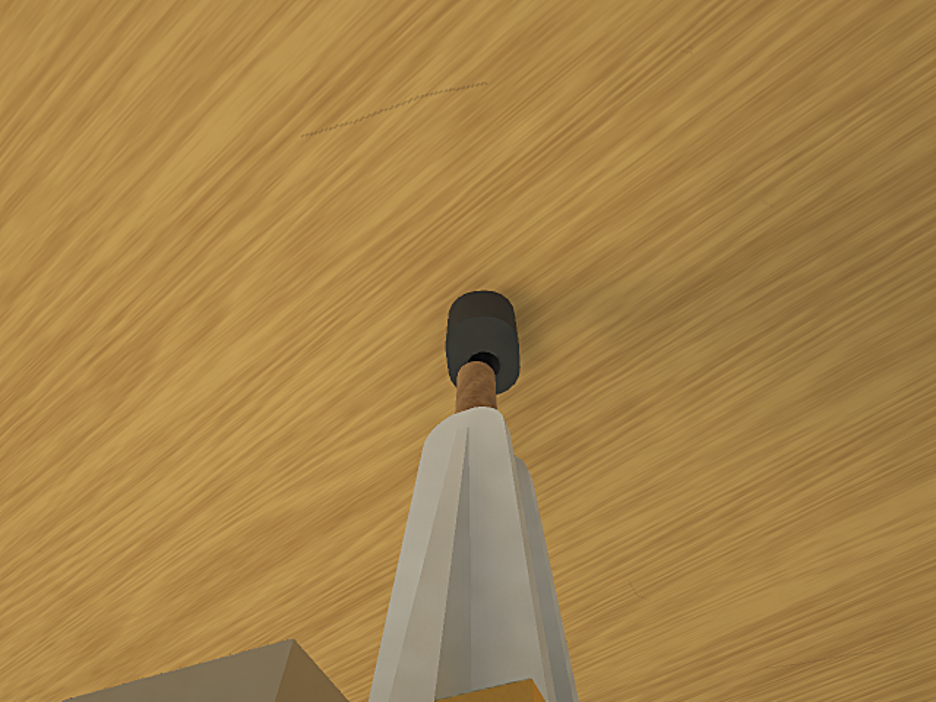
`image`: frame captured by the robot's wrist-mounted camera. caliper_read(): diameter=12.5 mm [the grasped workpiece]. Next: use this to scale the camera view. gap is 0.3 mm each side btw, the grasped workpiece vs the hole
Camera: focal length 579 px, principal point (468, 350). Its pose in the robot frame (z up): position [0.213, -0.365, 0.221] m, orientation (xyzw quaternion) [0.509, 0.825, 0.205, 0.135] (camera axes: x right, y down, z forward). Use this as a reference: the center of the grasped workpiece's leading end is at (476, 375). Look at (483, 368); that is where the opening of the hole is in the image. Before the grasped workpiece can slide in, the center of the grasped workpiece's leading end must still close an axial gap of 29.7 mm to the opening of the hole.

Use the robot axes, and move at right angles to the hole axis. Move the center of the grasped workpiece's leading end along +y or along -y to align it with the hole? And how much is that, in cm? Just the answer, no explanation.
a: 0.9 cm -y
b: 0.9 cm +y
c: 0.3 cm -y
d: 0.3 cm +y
b
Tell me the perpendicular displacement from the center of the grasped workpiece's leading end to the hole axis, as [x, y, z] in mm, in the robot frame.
[11.5, 9.1, 0.0]
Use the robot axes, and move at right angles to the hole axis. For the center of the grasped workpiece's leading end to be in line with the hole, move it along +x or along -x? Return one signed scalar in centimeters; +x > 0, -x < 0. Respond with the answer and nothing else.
1.1
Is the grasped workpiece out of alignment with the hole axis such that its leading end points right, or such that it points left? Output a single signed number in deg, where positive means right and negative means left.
0
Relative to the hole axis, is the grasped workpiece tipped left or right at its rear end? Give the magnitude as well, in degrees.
0 degrees
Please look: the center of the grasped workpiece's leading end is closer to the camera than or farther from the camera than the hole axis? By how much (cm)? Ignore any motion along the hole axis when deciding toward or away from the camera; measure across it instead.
1.4 cm closer
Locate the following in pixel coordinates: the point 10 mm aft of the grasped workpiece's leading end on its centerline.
(476, 390)
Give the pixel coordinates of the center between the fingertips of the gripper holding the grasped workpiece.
(478, 440)
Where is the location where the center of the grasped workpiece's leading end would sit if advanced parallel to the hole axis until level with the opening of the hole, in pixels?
(476, 335)
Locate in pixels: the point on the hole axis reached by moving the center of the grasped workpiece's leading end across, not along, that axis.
(484, 411)
